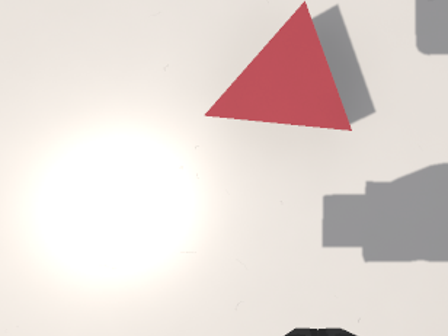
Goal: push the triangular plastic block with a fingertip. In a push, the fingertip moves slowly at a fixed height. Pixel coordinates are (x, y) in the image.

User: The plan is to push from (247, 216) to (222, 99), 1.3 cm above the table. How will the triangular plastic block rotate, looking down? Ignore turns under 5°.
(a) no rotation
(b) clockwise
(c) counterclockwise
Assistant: b
